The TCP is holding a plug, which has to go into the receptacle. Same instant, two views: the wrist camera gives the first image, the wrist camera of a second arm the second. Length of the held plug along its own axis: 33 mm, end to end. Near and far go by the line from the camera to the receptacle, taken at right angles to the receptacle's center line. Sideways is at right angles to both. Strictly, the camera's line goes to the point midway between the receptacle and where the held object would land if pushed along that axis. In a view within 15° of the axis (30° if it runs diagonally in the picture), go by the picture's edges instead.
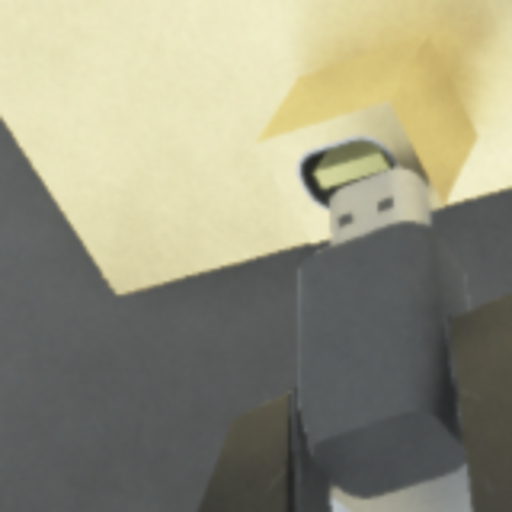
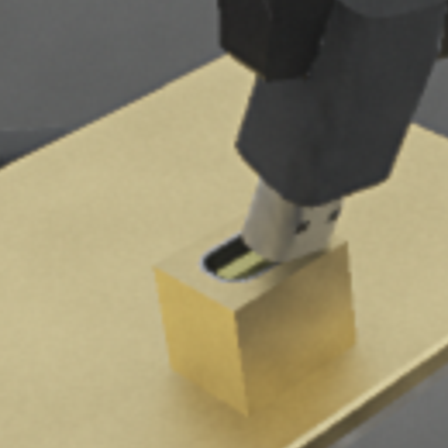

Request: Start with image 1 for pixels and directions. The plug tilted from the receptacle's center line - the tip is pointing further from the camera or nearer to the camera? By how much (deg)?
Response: nearer, 3°
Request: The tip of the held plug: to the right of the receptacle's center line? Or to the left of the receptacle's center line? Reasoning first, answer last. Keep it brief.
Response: Tip at [379, 197], receptacle at [349, 174]
Gap along the axis ≈ 1.7 mm
Pushed straight in, it lands at [383, 189]
Its miss has a component of 37.4 px to the right
Scale that way ≈ 9.66 px/mm
Offset = 37.4 / 9.66 = 3.9 mm
=> right
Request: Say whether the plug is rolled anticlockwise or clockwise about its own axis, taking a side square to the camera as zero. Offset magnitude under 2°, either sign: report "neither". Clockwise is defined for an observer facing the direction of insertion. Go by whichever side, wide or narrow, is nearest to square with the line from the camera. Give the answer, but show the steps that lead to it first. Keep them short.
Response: Across its tip, its midline runs from [335, 214] to [423, 180]
Square to the camera, that would run from [329, 199] to [428, 195]
So it's rolled about 26° anticlockwise
=> anticlockwise
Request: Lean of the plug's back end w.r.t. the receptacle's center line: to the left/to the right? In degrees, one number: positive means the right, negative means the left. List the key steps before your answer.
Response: Tip at [379, 197]
30 mm back along its center line: [388, 428]
If it were straight, that would be at [283, 375]
The difference has a component of 118.6 px to the right
At about 10.85 px/mm, that's 118.6 / 10.85 = 10.9 mm
Its back end leans asin(10.9 / 30) = 21° that way, so its tip points to the left
=> 21
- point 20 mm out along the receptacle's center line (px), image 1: [285, 285]
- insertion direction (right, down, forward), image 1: [0.30, -0.64, 0.70]
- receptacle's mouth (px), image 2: [250, 252]
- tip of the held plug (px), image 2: [285, 237]
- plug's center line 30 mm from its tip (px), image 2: [367, 7]
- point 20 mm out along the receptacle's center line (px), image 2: [229, 90]
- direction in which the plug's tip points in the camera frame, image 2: [-0.31, 0.74, 0.60]
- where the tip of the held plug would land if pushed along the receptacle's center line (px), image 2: [287, 249]
